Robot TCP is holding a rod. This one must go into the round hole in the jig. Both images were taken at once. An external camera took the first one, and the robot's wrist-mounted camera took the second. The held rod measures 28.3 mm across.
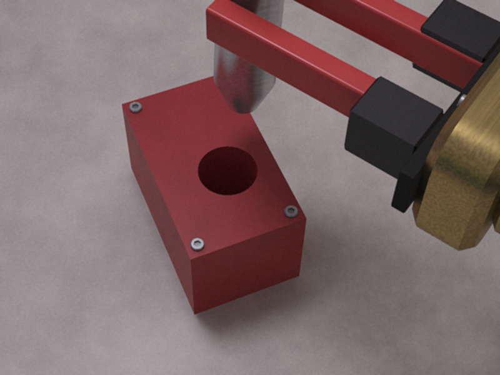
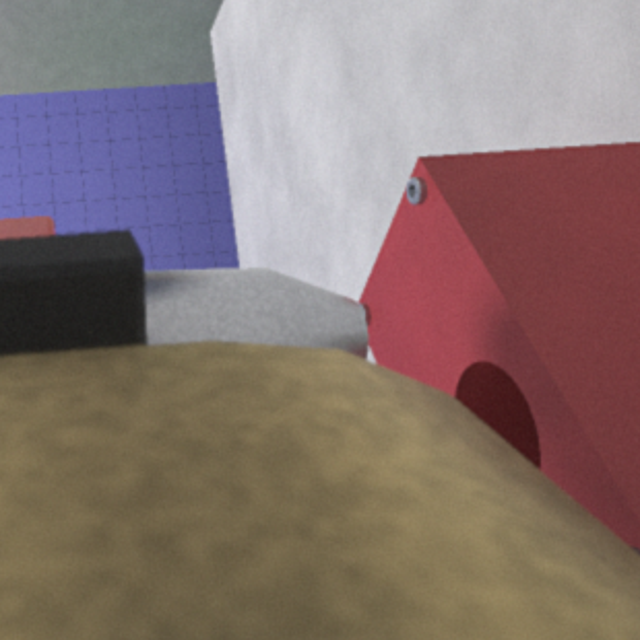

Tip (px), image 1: (243, 101)
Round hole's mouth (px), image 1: (227, 170)
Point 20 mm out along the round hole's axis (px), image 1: (227, 145)
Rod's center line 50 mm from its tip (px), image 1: (248, 22)
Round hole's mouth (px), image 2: (493, 432)
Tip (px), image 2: (351, 336)
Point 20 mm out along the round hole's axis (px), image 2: (395, 441)
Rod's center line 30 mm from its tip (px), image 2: (202, 341)
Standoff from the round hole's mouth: 27.4 mm
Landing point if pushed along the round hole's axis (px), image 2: (484, 326)
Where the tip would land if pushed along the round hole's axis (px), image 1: (242, 136)
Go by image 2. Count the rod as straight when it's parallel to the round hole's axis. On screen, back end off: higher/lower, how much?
Higher, 3°
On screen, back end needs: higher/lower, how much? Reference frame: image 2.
Lower, 3°
